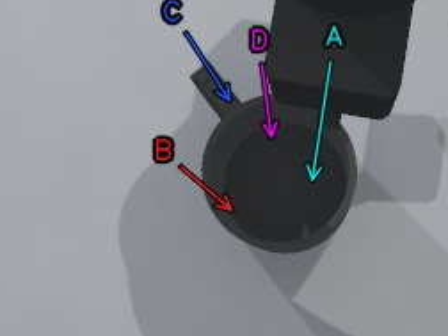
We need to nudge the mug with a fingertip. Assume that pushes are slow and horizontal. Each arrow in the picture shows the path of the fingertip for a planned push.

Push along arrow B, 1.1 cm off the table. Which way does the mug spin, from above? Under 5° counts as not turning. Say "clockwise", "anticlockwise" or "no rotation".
anticlockwise
